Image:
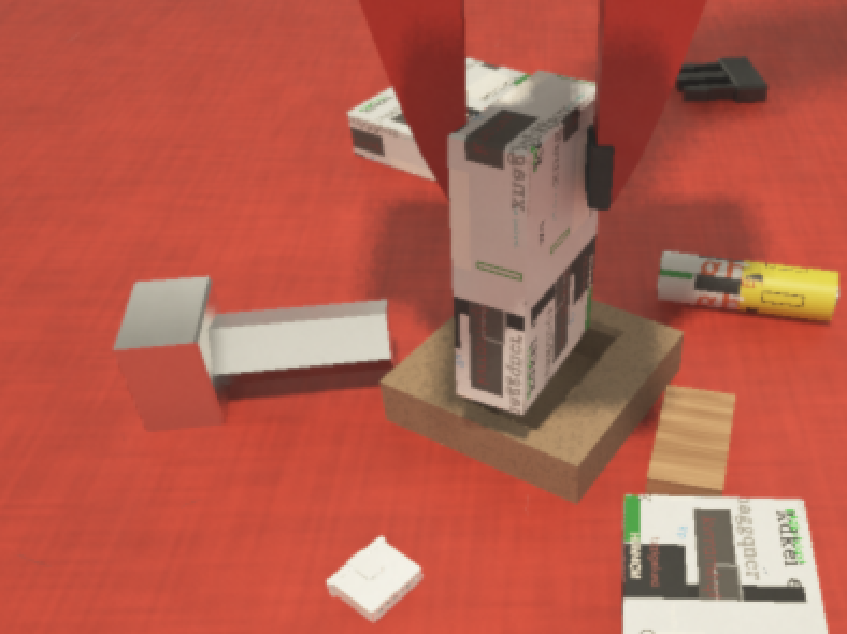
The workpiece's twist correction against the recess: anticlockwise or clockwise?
The twist correction is clockwise.

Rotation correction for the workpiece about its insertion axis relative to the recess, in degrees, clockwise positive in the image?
+7

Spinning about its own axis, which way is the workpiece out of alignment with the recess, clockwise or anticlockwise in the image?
It's out anticlockwise.

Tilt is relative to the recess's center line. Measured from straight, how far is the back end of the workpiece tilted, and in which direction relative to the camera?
3°, away from the camera

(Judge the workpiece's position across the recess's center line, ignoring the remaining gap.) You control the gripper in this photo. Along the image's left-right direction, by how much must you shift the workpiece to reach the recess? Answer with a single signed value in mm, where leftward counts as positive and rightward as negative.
-6.7 mm

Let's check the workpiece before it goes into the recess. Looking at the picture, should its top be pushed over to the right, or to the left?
Left

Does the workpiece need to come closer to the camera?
No.

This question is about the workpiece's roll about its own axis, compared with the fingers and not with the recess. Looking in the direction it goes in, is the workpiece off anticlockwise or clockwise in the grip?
clockwise

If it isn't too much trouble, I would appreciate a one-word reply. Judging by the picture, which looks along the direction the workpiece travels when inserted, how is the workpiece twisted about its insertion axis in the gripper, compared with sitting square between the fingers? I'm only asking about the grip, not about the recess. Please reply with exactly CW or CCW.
CW

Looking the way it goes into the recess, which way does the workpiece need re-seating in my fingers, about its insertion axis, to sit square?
Counterclockwise
